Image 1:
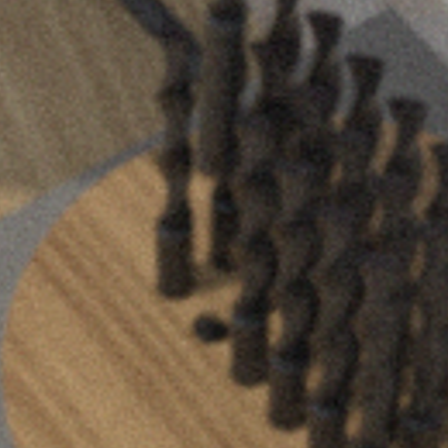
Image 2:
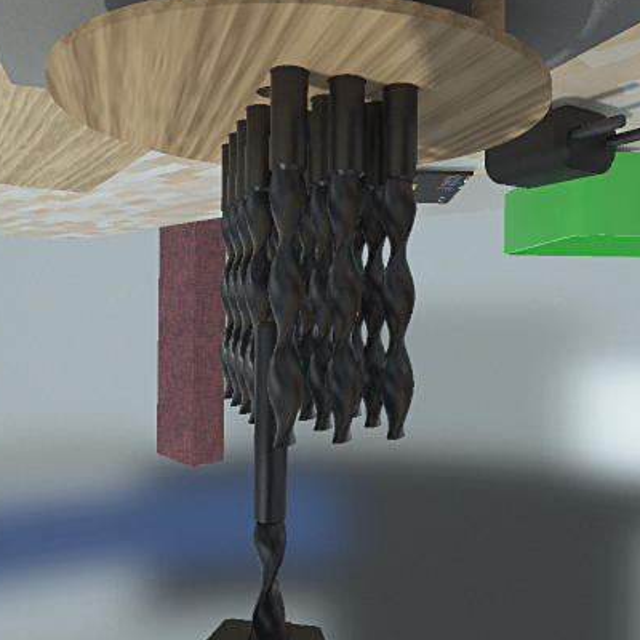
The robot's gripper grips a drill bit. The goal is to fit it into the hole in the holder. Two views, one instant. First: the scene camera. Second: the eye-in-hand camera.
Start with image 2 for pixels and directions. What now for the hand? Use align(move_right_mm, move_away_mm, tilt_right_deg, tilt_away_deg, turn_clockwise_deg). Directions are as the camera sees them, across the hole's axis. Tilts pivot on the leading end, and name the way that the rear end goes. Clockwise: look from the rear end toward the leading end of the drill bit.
align(-0.1, -0.7, 0, -3, 0)
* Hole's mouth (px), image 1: (212, 327)
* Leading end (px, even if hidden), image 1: (216, 164)
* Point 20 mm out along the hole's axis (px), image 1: (212, 246)
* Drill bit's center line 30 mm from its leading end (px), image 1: (225, 34)
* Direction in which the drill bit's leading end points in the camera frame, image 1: [-0.04, 0.66, 0.75]
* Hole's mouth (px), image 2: (274, 92)
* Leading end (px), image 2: (272, 322)
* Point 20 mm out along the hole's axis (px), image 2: (273, 208)
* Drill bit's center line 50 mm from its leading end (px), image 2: (269, 601)
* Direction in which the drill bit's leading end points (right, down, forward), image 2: [0.02, -1.00, -0.05]
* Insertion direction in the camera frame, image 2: [0.01, -1.00, 0.00]
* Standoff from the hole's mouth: 40 mm
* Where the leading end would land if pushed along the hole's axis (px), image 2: (275, 94)
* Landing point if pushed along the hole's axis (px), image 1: (216, 329)
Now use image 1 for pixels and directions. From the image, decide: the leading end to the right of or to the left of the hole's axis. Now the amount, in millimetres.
Right, 1 mm
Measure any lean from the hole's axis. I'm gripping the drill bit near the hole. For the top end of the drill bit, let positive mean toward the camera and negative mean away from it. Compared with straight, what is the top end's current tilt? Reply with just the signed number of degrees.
2
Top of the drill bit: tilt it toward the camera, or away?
Away
